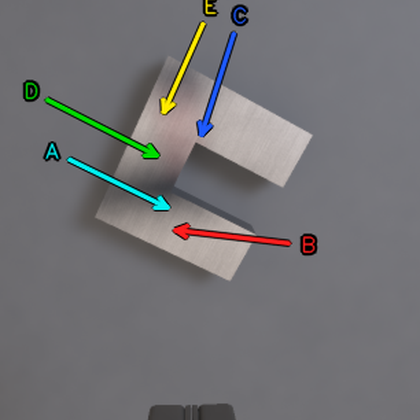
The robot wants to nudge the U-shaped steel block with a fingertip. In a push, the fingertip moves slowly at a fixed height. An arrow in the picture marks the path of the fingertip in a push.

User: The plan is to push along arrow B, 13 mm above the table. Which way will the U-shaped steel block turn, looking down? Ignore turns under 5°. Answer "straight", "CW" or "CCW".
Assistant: CW
